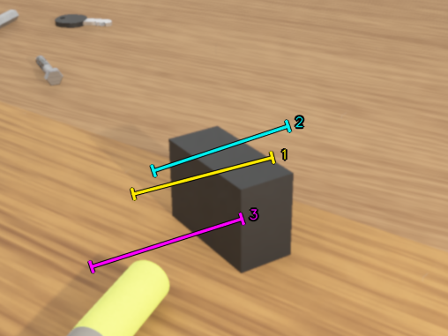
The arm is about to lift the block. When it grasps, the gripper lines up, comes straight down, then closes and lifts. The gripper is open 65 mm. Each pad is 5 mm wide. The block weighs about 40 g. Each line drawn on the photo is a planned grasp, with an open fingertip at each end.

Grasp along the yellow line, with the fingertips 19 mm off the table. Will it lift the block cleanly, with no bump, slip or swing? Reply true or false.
true
